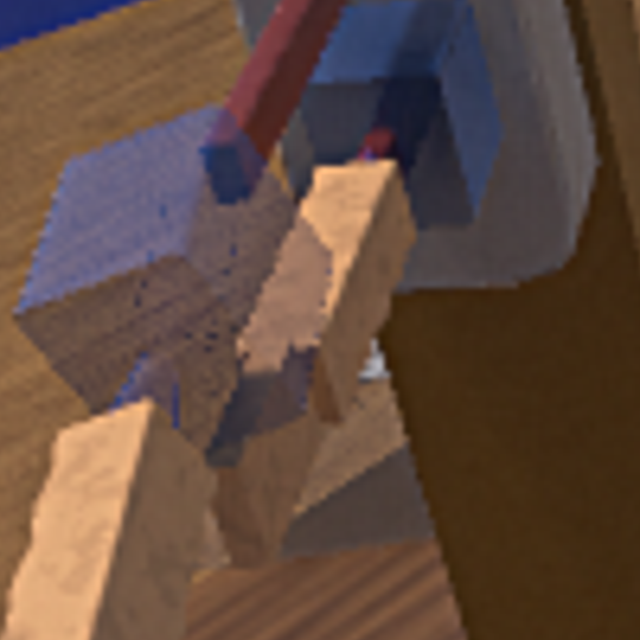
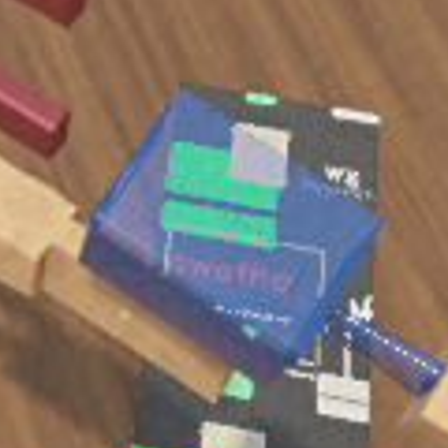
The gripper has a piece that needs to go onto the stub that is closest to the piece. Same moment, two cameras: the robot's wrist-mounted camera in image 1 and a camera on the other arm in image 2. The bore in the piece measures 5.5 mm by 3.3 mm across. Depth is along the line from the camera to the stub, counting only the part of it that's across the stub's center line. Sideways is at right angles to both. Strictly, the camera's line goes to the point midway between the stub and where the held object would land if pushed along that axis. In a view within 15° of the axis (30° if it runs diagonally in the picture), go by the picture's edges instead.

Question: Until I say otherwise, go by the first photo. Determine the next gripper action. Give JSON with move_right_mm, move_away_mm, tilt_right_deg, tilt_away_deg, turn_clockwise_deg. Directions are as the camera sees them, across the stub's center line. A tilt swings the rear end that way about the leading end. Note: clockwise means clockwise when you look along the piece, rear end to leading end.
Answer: {"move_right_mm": 0.1, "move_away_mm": 0.0, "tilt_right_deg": -7, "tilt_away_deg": -4, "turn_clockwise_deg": 15}
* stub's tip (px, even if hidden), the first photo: (224,174)
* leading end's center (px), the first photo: (203,212)
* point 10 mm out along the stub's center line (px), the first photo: (193,233)
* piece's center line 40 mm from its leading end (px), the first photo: (110,565)
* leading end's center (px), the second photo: (125,177)
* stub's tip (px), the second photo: (59,136)
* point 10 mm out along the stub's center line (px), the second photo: (158,197)
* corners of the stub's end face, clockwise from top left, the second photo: (71,108), (66,141), (47,163), (51,130)
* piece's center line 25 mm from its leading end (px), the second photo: (386,351)
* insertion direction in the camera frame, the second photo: [-0.80, -0.47, 0.38]
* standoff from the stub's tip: 6.7 mm
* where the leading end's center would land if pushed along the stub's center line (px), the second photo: (59,136)
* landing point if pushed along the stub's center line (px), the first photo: (224,173)
